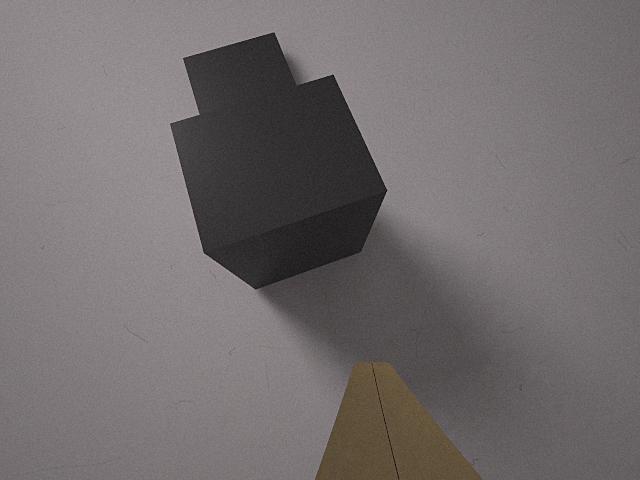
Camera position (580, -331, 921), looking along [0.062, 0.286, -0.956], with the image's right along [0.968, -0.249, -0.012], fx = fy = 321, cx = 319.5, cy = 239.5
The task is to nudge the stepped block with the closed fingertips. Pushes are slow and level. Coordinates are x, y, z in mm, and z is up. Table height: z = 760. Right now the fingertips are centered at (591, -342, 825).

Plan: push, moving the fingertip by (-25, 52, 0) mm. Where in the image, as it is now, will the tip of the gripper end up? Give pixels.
(247, 220)

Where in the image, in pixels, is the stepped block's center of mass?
(276, 175)

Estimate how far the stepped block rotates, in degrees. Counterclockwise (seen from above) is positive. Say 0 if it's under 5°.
-7
